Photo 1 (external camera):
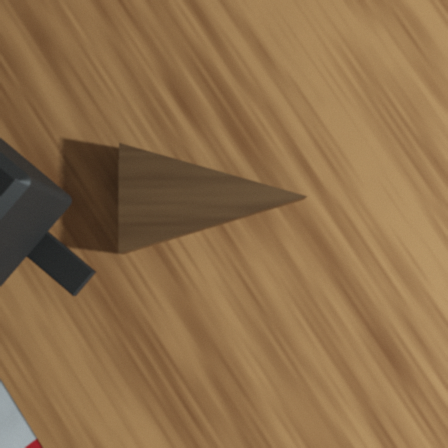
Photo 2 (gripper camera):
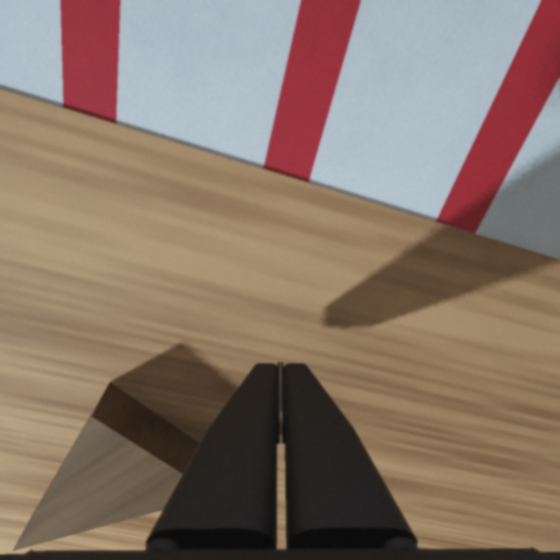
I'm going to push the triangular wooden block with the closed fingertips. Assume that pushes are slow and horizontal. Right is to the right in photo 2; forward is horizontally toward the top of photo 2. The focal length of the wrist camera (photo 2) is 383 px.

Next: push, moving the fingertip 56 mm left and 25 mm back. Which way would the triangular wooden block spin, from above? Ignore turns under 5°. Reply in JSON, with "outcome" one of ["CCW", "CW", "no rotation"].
{"outcome": "CCW"}

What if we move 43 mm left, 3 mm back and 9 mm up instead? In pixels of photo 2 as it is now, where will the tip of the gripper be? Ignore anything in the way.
(121, 404)

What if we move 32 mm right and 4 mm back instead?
(388, 382)
